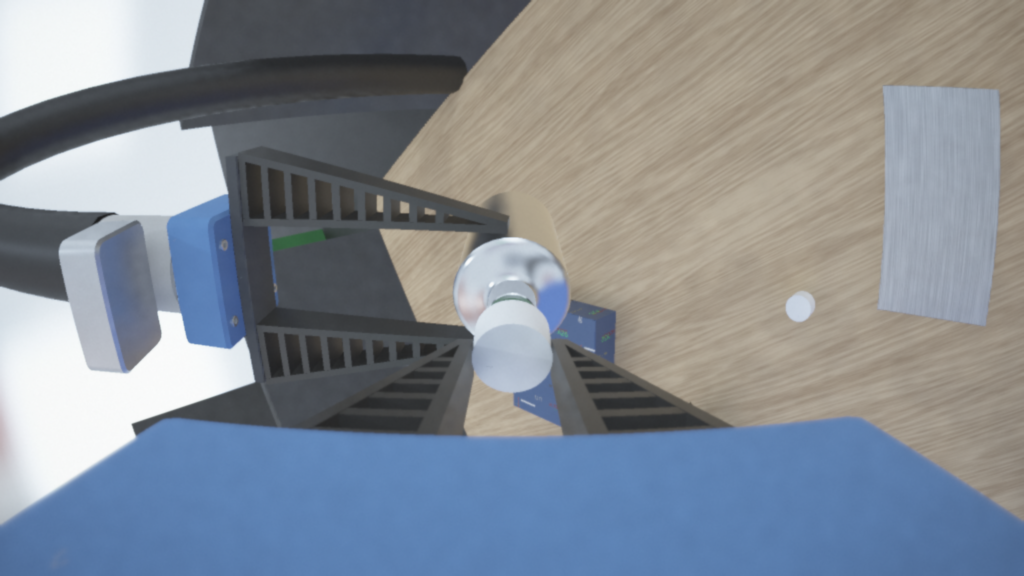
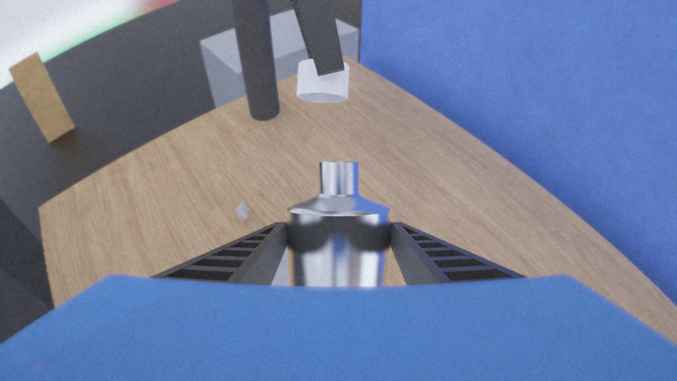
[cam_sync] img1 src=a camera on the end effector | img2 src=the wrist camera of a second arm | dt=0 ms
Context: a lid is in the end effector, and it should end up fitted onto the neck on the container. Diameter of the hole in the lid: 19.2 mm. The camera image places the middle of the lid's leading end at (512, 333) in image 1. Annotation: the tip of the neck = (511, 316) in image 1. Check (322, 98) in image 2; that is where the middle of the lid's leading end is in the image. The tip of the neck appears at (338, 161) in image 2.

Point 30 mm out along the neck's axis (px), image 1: (511, 358)
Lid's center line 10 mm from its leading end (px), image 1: (512, 350)
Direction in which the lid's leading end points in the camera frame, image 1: [0.00, -0.41, 0.91]
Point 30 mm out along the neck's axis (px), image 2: (338, 93)
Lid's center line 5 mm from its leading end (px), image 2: (322, 87)
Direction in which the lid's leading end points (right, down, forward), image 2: [-0.05, 1.00, 0.07]
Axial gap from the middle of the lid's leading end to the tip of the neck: 27.7 mm
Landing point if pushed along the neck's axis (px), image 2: (321, 161)
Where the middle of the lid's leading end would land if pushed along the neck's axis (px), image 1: (512, 297)
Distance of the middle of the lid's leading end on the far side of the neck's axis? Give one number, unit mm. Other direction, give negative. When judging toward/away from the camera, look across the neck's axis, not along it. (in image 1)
-7.2
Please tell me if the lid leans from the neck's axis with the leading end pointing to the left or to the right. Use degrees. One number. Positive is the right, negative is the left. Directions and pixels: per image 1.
0
